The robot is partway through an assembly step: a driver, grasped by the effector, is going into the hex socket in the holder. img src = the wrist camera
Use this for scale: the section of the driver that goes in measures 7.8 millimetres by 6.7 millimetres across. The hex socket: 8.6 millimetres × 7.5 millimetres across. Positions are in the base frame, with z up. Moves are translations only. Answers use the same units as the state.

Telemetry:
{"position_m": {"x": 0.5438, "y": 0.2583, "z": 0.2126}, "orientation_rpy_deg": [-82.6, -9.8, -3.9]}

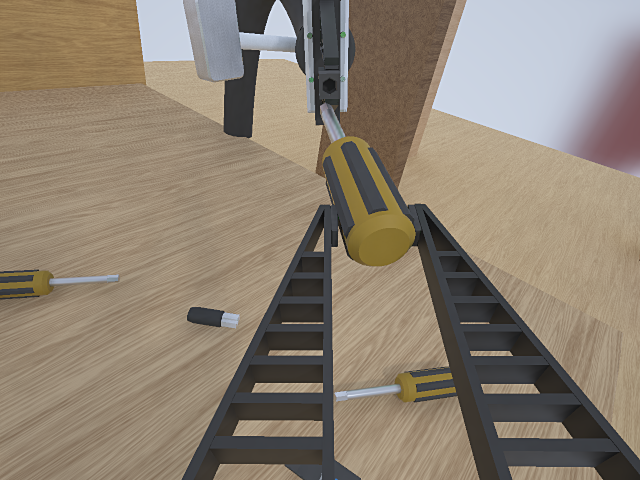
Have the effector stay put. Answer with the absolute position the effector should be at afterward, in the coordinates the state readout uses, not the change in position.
{"x": 0.5438, "y": 0.2583, "z": 0.2126}

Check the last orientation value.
[-82.6, -9.8, -3.9]
